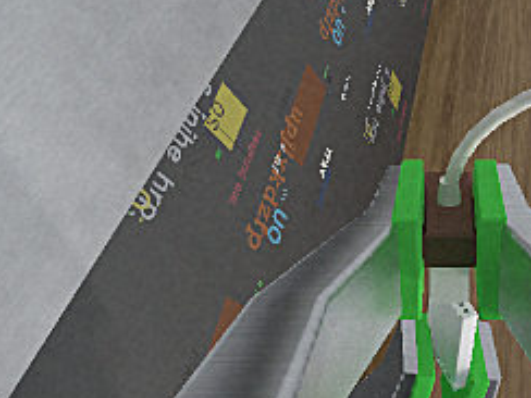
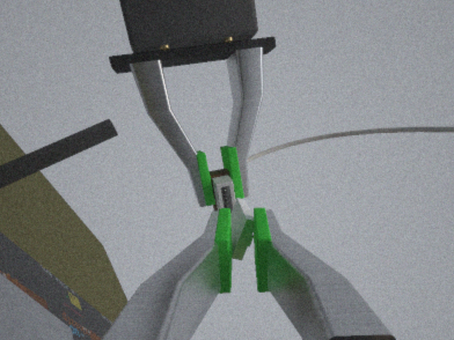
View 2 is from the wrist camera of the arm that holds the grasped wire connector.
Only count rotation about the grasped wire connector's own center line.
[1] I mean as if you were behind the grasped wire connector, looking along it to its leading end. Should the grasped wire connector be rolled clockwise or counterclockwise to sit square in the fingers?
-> Counterclockwise
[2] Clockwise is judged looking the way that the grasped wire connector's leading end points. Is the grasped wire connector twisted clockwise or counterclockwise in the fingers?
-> Clockwise
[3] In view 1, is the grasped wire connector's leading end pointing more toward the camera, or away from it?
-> Toward
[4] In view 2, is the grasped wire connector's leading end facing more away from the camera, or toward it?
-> Away
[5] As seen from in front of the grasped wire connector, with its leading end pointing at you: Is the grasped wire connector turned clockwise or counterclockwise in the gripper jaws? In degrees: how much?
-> Counterclockwise, 21.3 deg
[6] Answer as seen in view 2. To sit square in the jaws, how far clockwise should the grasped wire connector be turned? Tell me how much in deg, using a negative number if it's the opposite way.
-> -21.3
